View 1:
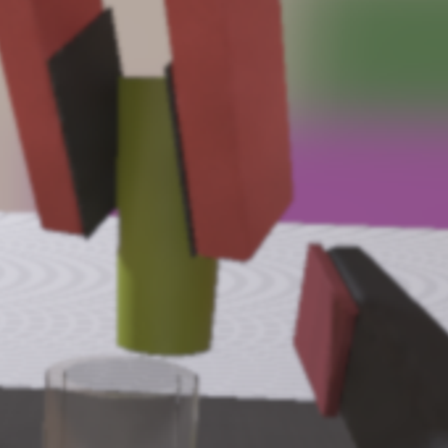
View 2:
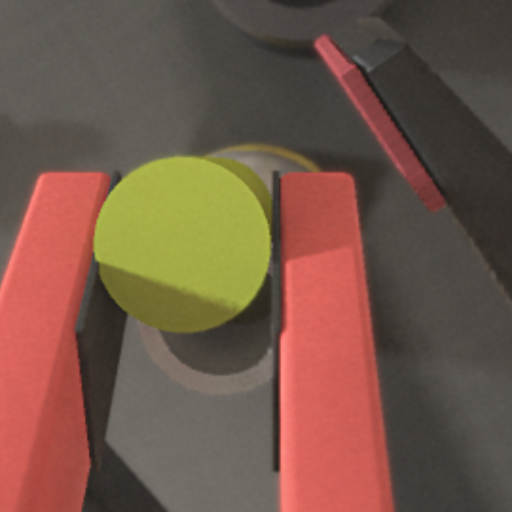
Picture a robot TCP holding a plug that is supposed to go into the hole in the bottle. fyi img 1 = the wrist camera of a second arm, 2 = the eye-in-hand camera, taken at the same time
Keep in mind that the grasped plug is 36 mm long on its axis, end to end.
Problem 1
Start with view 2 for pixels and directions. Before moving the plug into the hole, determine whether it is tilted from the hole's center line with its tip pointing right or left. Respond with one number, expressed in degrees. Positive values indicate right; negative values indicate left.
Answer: 0.0

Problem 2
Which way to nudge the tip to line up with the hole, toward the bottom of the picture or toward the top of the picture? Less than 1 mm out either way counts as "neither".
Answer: down

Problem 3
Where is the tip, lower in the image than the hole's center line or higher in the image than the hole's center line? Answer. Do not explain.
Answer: higher

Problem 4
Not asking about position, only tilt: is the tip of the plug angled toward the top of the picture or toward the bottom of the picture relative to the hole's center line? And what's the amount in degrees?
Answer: 0.0°
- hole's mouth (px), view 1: [121, 375]
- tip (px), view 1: [163, 344]
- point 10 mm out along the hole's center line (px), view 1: [125, 300]
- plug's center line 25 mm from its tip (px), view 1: [173, 163]
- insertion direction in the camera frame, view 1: [-0.02, 0.97, 0.25]
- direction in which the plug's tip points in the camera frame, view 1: [-0.02, 0.97, 0.25]
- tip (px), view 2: [217, 213]
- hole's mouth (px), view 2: [220, 313]
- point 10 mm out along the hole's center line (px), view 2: [212, 327]
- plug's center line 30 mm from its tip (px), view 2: [189, 238]
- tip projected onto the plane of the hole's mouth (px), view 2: [218, 212]
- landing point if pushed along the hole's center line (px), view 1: [162, 355]

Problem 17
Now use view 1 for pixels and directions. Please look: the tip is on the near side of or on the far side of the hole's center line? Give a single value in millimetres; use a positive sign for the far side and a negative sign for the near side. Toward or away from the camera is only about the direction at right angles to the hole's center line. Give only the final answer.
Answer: 11

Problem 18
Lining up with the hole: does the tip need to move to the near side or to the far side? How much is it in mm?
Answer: near side, 11 mm

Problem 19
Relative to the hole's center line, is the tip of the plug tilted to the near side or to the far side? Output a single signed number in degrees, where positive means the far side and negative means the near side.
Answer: 0.0
